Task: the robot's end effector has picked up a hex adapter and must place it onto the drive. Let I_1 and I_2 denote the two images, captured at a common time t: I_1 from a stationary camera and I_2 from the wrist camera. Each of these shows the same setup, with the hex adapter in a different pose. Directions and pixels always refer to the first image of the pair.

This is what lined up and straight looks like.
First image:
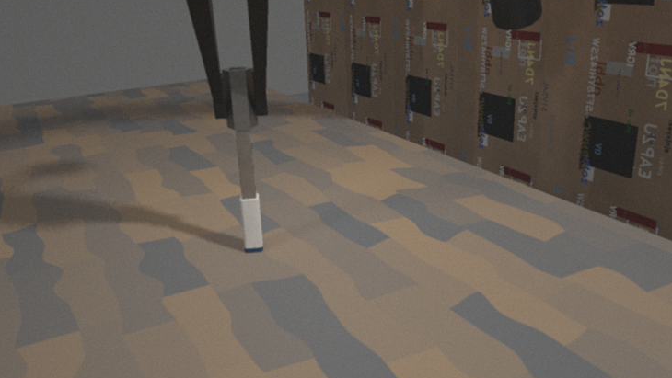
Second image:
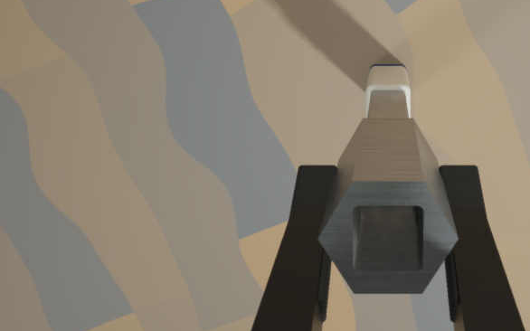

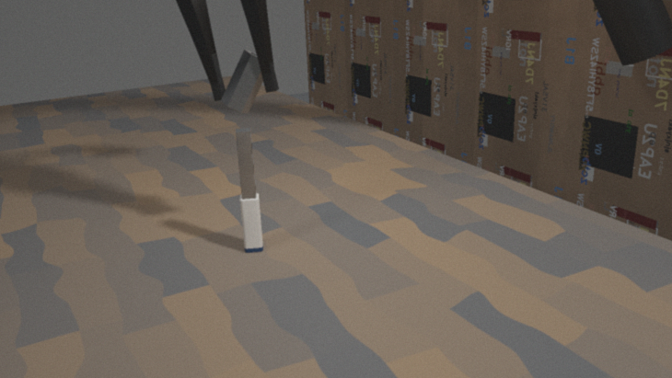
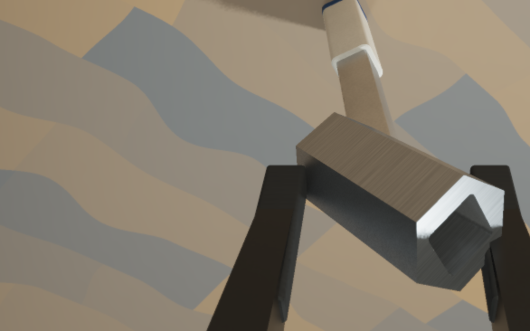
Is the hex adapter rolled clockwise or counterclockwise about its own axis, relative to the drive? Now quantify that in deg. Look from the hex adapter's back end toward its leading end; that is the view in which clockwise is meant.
counterclockwise, 2 degrees

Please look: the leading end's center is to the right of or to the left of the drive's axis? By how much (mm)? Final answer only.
left, 6 mm

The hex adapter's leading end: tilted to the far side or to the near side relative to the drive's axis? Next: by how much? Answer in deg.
0 degrees
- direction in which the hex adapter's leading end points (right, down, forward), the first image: [-0.45, 0.86, 0.24]

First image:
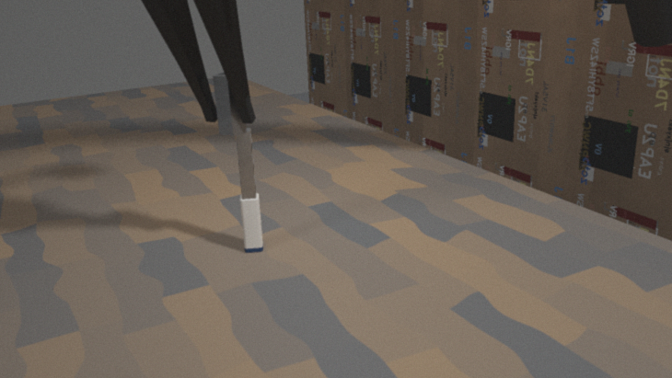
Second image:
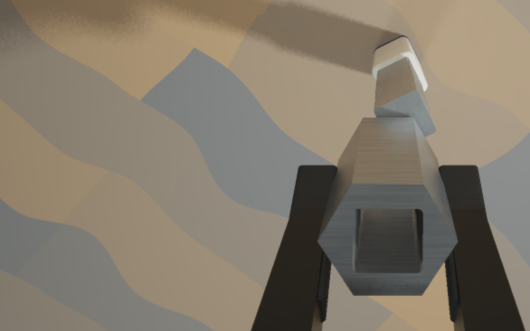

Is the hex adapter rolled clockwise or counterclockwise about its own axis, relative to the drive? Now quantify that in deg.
clockwise, 26 degrees

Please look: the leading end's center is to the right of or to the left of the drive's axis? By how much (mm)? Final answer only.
left, 9 mm

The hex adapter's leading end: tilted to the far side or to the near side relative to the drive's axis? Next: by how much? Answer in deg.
0 degrees
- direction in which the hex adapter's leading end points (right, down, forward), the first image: [0.06, 0.94, 0.34]

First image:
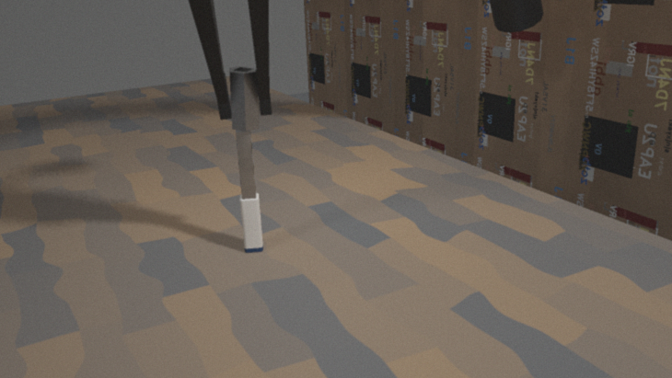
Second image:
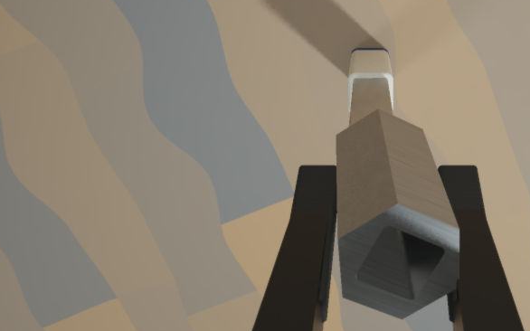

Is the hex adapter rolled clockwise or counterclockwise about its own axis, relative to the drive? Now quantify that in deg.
clockwise, 27 degrees

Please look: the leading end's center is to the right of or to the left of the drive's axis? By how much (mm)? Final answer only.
right, 2 mm

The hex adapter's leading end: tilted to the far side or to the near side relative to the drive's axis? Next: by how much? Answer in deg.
far side, 5 degrees
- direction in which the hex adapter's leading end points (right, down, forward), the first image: [-0.01, 0.91, 0.42]

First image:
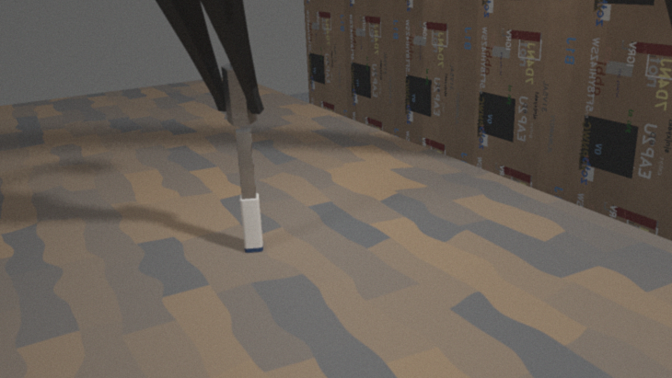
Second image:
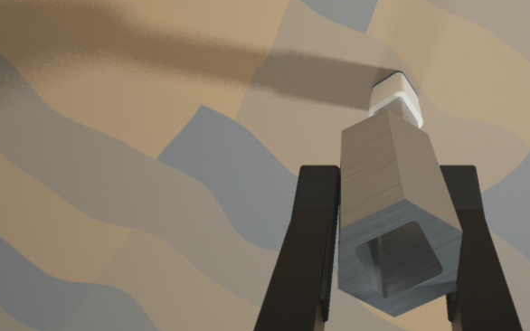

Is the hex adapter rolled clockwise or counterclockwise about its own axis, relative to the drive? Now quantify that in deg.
clockwise, 6 degrees

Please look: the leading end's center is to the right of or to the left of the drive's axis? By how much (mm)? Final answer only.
0 mm

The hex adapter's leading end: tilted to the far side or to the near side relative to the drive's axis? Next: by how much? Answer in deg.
far side, 8 degrees
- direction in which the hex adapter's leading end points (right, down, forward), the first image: [0.05, 0.88, 0.47]

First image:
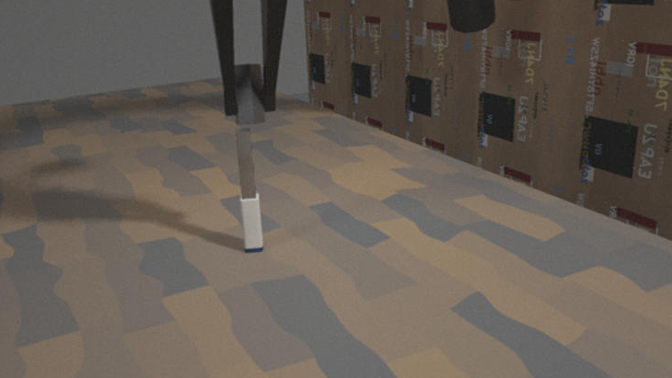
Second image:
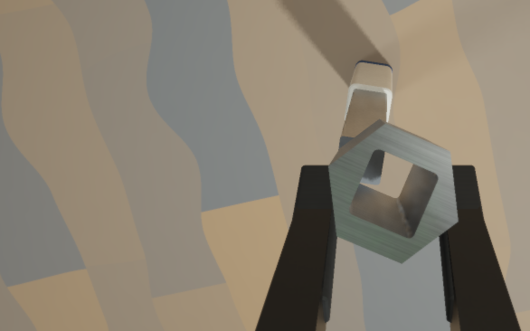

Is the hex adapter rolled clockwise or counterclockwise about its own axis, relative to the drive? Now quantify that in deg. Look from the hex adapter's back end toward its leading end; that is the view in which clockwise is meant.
clockwise, 15 degrees

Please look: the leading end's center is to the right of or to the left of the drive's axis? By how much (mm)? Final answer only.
right, 7 mm

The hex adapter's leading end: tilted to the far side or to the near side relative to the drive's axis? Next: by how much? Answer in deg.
near side, 14 degrees
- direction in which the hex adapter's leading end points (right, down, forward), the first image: [0.07, 0.99, 0.10]
